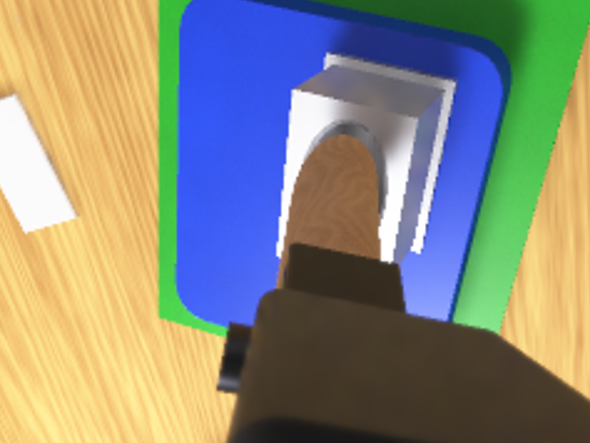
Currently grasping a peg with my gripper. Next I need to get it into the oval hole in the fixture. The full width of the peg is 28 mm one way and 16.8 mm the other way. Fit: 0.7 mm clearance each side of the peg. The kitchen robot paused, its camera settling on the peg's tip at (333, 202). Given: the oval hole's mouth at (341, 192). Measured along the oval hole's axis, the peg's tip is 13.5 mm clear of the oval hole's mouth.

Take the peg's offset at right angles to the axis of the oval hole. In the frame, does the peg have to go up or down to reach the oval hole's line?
It has to go down in the frame.

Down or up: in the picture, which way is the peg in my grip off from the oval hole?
up
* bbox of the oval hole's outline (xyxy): [302, 124, 383, 255]

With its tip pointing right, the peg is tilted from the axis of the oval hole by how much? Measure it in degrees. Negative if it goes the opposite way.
-17
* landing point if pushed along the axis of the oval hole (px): (353, 180)
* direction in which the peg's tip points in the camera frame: [0.02, -0.59, 0.81]

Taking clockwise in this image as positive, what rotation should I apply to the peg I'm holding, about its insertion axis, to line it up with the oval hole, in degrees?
-5°

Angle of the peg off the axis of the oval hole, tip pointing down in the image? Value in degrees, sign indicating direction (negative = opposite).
-3

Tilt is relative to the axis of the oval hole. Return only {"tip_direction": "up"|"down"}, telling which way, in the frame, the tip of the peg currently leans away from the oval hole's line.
{"tip_direction": "up"}
